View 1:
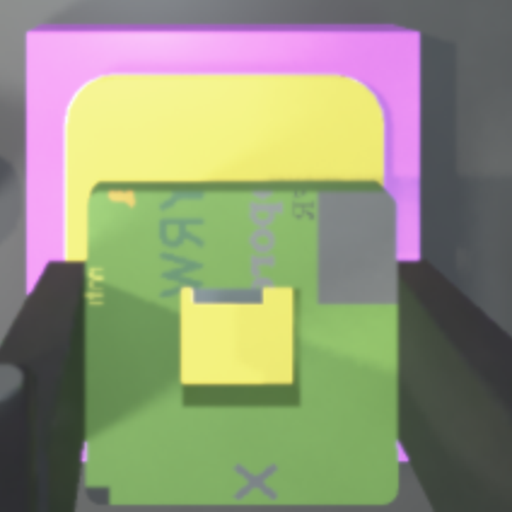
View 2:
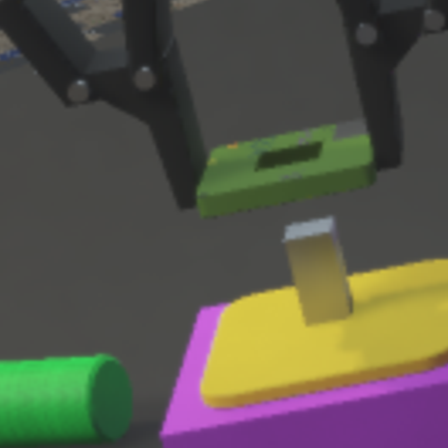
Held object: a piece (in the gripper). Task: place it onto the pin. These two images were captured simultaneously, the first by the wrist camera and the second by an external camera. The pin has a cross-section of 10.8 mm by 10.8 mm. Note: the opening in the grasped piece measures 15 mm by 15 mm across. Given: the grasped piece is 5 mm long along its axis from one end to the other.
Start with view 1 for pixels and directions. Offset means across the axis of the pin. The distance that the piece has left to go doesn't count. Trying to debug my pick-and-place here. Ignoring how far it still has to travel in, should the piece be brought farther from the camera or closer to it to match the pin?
Closer
